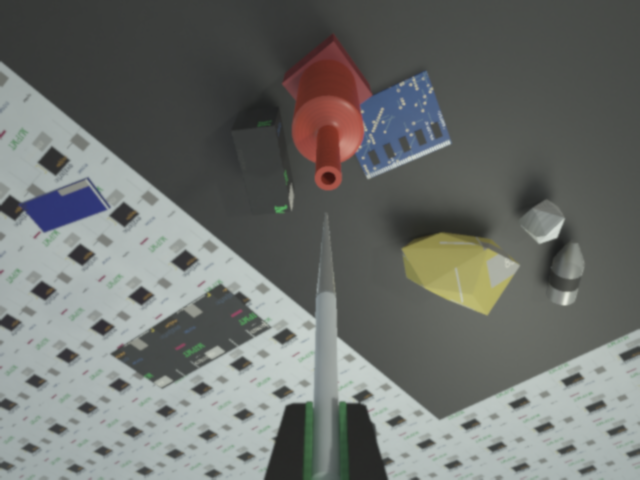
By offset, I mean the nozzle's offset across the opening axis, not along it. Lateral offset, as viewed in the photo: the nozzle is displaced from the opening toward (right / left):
Left
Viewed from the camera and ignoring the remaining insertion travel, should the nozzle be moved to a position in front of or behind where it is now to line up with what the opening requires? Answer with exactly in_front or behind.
behind
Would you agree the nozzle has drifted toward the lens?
Yes
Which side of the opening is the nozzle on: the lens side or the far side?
the lens side
